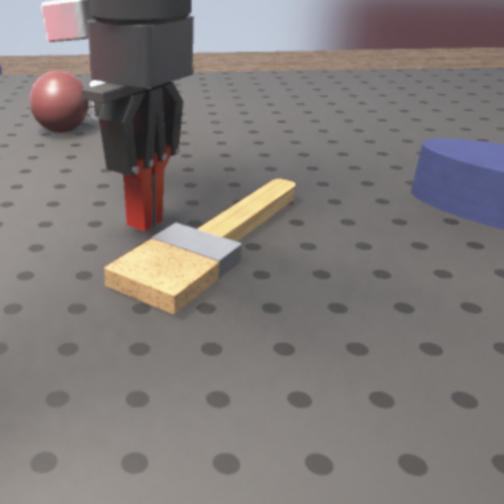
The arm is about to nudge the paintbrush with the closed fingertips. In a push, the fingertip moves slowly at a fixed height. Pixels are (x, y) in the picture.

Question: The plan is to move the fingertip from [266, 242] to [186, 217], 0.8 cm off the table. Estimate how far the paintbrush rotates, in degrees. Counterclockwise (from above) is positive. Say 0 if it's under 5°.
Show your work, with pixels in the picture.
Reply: In the picture, it goes mostly left.
The center of mass is at [207, 241].
The push's line passes above the center of mass.
Pushing left, above the center of mass, turns it counterclockwise.
Answer: 33
